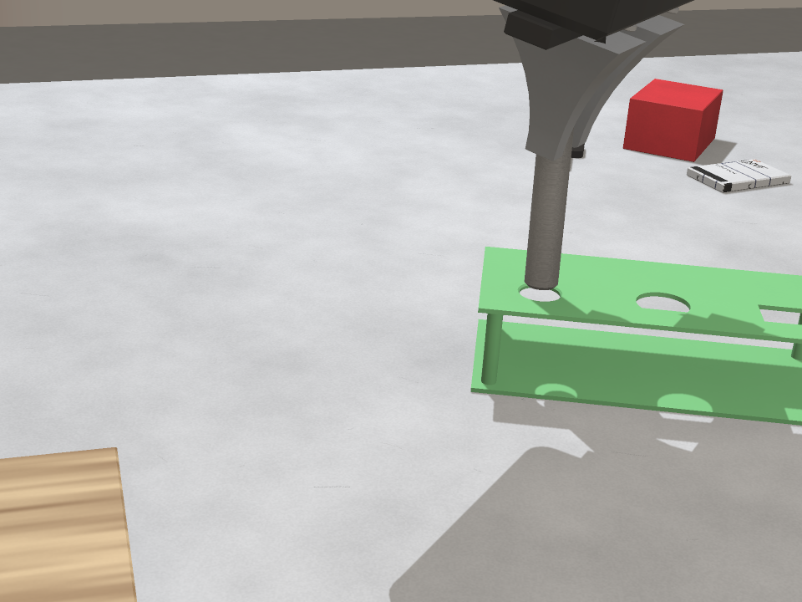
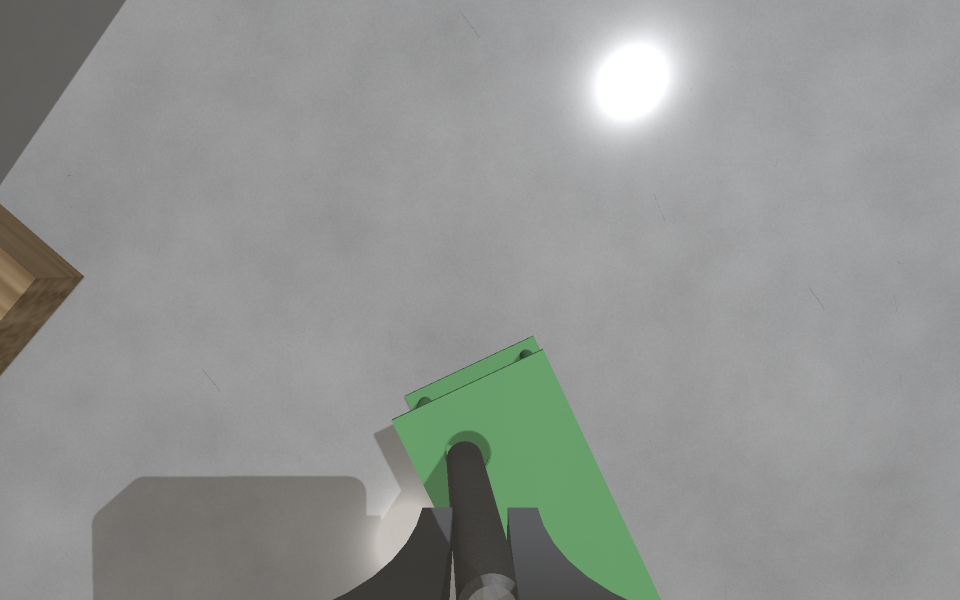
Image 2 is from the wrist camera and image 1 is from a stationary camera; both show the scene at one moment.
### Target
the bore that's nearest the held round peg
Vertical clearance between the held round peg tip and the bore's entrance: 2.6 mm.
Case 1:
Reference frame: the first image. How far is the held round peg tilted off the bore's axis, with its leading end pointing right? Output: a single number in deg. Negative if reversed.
1.0

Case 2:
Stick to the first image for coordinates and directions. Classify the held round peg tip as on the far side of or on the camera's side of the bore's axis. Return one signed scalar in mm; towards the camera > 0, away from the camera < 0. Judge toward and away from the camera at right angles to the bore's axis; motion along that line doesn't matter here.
1.1

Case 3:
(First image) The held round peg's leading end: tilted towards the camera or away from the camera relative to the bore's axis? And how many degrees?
Towards, 6.0°

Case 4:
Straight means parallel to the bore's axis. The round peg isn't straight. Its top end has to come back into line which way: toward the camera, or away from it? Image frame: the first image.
toward
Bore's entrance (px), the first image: (540, 291)
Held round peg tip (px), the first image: (540, 286)
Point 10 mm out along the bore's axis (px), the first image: (543, 263)
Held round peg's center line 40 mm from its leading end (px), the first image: (552, 163)
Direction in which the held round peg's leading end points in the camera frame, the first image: [-0.05, 0.94, 0.33]
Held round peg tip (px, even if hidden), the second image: (464, 457)
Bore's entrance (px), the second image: (467, 453)
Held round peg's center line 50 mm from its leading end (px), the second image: (478, 536)
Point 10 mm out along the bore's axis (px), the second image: (466, 466)
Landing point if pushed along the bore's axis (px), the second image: (464, 454)
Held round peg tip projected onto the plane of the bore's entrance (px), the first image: (539, 293)

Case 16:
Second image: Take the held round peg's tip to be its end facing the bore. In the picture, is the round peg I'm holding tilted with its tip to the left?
Yes

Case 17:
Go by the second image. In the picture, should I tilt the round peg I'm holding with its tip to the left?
No
